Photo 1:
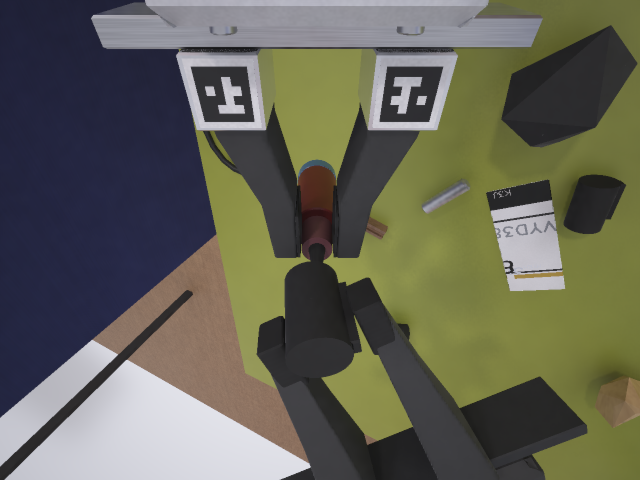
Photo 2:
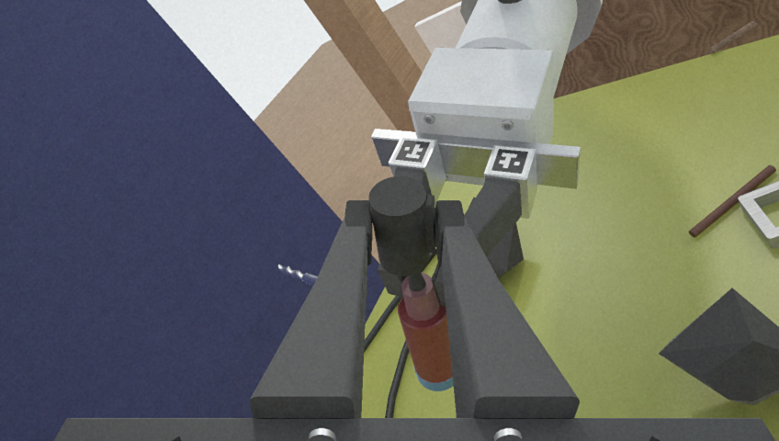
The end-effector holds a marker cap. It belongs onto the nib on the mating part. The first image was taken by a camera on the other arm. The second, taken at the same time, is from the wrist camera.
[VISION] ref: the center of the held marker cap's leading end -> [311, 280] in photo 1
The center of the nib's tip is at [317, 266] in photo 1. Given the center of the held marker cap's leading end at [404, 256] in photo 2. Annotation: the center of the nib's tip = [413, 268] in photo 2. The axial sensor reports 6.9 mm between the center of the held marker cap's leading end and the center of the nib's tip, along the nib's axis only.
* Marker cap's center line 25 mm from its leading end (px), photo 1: [318, 344]
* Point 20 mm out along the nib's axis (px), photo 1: [317, 310]
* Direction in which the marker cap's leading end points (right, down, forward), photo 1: [-0.10, -0.59, 0.80]
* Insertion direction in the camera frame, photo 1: [0.00, -0.60, 0.80]
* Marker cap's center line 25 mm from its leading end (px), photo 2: [398, 205]
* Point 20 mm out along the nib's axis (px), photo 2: [403, 230]
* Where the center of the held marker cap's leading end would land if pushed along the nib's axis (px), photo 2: [407, 268]
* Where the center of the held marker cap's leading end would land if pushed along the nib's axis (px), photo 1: [311, 267]

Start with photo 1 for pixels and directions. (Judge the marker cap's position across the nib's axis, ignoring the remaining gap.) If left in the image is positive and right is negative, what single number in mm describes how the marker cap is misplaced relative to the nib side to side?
+2.0 mm

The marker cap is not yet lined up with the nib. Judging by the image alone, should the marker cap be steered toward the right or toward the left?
Toward the right

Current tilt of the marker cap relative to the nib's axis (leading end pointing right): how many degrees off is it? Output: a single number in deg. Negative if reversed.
-5

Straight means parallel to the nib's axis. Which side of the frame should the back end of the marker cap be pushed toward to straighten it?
Left

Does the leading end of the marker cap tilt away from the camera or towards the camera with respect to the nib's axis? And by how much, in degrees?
Away, 1 deg

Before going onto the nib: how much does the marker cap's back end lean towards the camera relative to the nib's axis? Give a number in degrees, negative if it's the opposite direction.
1

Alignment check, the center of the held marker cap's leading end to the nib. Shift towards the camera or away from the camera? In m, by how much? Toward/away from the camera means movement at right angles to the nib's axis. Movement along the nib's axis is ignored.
Towards, 0.0005 m

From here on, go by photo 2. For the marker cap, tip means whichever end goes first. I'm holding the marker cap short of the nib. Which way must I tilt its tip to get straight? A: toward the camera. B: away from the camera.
A

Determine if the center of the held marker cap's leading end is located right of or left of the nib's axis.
Left

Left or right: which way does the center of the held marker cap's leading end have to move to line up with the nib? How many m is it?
Right, 0.0020 m
